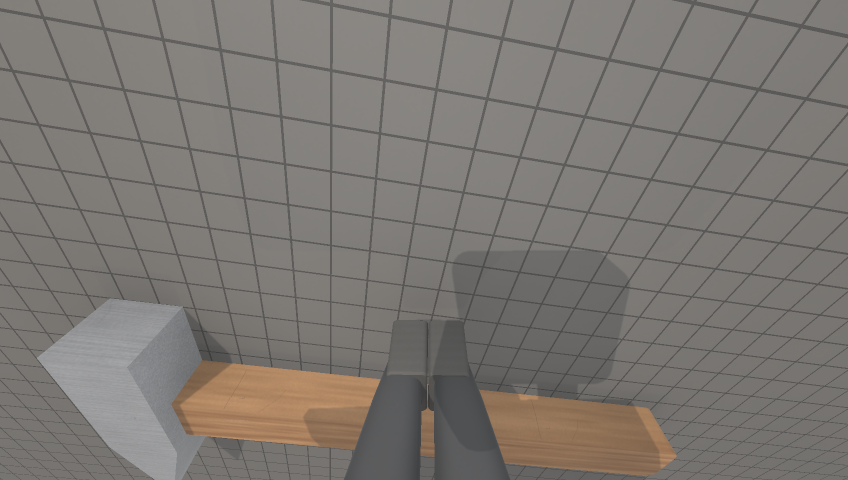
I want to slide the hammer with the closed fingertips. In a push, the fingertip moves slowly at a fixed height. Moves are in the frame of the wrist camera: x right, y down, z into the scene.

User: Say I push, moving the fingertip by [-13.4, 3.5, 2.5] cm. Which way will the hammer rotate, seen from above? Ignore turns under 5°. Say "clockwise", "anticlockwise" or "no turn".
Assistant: anticlockwise
